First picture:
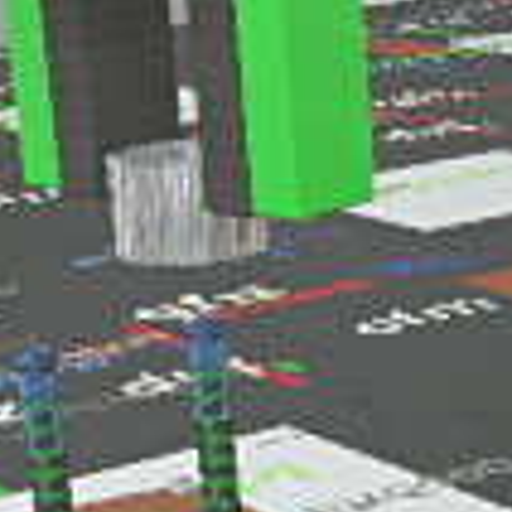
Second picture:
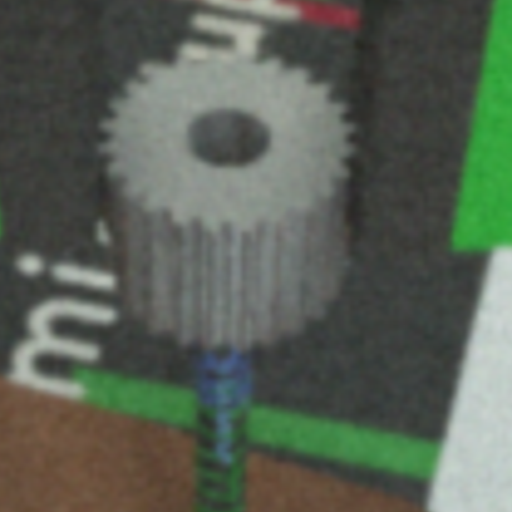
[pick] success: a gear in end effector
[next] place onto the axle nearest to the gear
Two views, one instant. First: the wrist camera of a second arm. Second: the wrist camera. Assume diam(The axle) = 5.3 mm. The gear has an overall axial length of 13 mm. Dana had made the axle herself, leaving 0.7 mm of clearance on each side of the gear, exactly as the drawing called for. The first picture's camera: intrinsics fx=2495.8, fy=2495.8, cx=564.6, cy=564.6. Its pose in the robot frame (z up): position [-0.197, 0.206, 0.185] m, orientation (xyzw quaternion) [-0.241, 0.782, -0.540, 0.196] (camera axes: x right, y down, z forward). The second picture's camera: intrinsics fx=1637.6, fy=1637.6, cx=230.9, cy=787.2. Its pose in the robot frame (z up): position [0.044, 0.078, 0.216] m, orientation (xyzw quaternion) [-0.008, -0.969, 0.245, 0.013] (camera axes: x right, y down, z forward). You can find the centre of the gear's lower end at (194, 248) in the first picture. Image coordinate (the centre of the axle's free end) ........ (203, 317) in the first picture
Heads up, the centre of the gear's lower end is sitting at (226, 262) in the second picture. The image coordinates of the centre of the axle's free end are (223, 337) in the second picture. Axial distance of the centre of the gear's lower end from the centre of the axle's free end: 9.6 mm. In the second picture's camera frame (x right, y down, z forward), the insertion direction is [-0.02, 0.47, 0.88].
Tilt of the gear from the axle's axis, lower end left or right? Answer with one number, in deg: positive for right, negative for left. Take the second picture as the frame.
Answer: 0.2

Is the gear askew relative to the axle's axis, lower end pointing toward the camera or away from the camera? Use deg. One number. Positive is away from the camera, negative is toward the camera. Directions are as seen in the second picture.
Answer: 0.0
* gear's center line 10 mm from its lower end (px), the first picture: (186, 174)
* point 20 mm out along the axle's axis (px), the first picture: (189, 171)
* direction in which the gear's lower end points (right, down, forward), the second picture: [-0.02, 0.48, 0.88]
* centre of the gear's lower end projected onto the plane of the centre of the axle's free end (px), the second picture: (224, 342)
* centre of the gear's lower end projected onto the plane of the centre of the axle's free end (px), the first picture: (200, 318)
